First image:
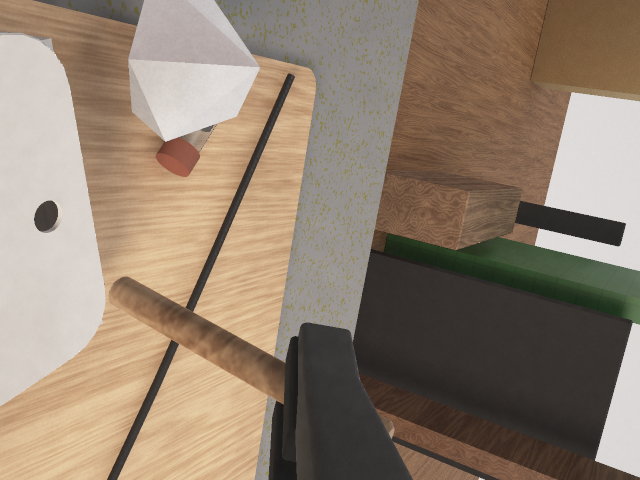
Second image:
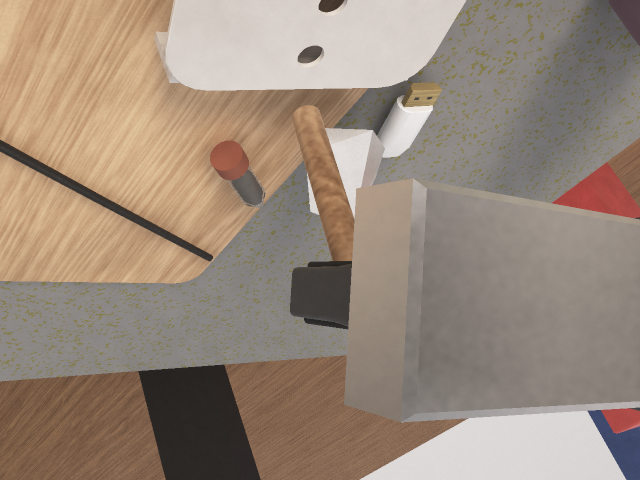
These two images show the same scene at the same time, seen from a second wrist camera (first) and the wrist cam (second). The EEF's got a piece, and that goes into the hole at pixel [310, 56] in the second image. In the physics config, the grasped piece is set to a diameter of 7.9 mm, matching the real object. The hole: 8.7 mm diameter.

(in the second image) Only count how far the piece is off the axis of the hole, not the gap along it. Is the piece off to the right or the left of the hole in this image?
The left
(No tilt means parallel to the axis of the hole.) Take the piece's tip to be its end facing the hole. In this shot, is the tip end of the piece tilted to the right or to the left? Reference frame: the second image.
It's tilted to the right.
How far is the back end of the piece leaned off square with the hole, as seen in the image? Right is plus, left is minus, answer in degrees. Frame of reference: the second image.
-6°
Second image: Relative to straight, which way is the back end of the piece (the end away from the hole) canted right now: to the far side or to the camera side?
Camera side
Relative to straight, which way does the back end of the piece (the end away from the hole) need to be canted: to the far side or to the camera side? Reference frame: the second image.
Far side
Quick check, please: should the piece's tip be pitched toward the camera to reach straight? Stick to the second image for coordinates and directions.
Yes
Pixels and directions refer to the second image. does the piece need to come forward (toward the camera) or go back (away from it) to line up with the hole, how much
back, 9.7 mm
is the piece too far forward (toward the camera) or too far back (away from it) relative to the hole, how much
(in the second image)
too far forward, 9.7 mm
